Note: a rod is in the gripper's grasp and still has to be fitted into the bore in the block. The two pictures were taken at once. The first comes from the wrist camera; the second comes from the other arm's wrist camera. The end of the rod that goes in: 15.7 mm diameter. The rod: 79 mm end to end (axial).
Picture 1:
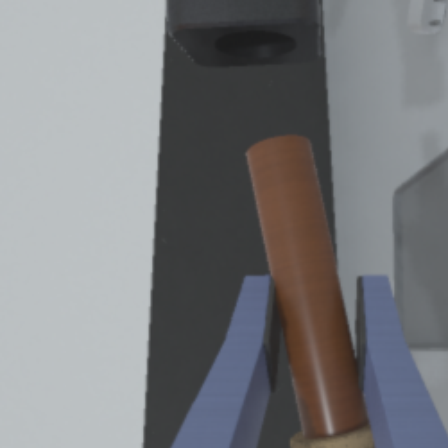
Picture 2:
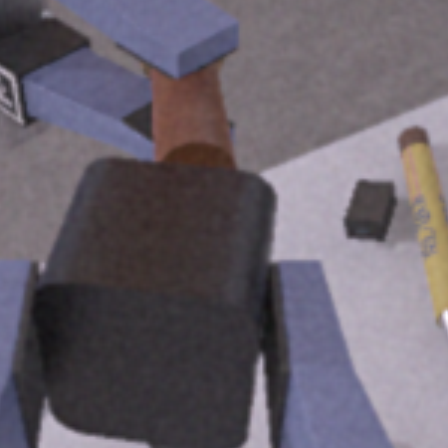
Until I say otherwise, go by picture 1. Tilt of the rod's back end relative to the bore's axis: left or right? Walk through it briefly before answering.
Tip at (278, 149)
50 mm back along its center line: (320, 352)
If it were straight, that would be at (289, 350)
The difference has a component of 29.6 px right
At about 4.09 px/mm, that's 29.6 / 4.09 = 7.2 mm
Its back end leans asin(7.2 / 50) = 8° that way, so its tip points left
Final answer: Right
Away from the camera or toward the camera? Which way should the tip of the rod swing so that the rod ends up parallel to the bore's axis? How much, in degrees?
13 deg toward
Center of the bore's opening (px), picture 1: (256, 45)
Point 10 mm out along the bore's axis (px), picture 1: (258, 89)
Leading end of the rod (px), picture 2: (197, 180)
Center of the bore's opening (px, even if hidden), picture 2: (169, 249)
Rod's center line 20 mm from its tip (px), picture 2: (191, 133)
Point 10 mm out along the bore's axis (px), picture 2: (180, 210)
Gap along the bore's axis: 23.8 mm
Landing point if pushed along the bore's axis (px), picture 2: (174, 267)
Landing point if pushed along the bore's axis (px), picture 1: (273, 45)
